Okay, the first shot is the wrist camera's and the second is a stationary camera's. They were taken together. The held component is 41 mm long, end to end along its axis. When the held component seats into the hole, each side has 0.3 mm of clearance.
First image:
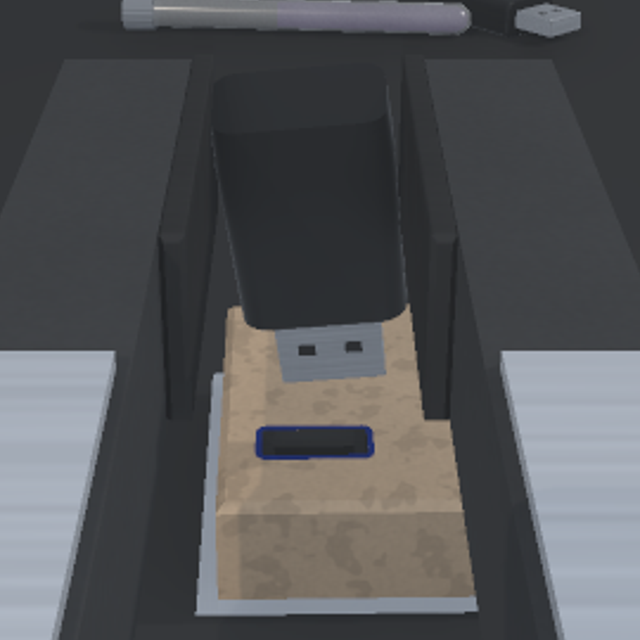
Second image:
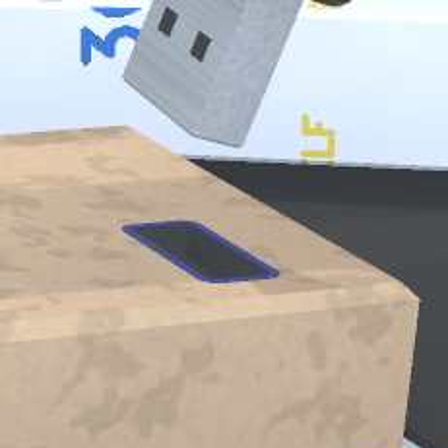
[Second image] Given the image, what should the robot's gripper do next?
Swing the held component's back end 17.1 degrees left and 3.1 degrees to the near side, pivoting on its tip. Shift the held component 2.3 mm right and 1.3 mm to the near side. Then slide it straight in.
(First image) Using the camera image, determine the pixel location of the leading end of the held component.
(334, 365)
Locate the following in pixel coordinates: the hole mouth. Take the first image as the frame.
(314, 442)
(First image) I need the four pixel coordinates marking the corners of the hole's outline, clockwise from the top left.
(261, 430), (366, 428), (368, 454), (261, 455)
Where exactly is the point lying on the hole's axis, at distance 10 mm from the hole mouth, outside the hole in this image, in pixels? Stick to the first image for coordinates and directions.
(314, 371)
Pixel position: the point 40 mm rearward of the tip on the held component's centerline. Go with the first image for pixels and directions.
(299, 103)
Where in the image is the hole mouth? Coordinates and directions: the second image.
(199, 251)
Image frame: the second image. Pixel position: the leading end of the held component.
(180, 113)
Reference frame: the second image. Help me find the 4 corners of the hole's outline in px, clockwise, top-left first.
(129, 228), (188, 223), (272, 274), (210, 280)
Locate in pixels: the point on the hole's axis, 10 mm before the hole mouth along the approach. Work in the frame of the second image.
(211, 119)
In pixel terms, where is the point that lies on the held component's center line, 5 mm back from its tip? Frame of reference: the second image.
(206, 50)
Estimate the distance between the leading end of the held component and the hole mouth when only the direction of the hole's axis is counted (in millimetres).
9.9 mm
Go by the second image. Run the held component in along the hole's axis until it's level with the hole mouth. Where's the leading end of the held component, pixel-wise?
(168, 243)
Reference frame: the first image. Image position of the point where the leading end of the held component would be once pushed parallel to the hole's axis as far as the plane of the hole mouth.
(333, 435)
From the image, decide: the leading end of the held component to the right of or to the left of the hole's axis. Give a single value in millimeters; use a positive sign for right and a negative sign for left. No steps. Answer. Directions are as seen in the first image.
2.2
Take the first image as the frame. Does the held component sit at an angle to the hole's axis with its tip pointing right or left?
Right
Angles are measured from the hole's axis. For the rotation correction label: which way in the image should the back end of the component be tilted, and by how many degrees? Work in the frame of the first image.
Right, 5.4°
